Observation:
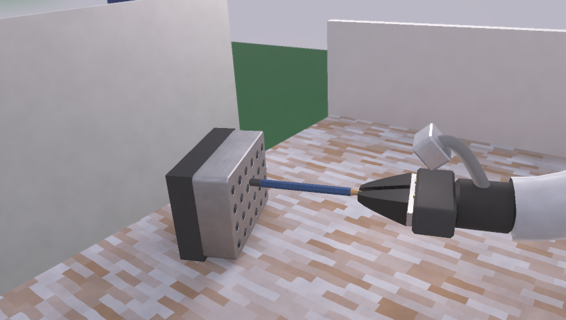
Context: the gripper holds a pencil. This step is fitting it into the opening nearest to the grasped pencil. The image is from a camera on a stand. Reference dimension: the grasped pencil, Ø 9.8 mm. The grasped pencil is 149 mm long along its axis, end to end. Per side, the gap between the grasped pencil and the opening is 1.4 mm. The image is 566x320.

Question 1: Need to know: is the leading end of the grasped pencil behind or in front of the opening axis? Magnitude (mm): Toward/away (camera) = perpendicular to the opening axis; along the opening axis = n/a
Can't tell exactly from this view: probably between 1.0 mm in front and 15.0 mm behind. A closer look or another angle would help.
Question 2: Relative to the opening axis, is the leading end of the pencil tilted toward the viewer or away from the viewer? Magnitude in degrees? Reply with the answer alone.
away, 4.0°
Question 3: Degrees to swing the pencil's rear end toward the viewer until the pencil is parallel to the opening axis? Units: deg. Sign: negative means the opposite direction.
-4.0
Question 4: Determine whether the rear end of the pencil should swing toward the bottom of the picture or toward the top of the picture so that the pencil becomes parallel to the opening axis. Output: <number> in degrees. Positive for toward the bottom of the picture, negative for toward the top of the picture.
-2.0
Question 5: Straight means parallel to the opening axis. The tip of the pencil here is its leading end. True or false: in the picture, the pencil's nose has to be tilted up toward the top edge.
False
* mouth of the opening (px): (240, 180)
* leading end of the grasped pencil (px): (250, 181)
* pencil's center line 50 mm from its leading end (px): (288, 185)
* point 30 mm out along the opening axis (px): (263, 181)
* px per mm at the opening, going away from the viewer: 0.3
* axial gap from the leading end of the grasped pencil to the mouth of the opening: 13.1 mm
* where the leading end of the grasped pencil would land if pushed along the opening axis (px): (240, 181)
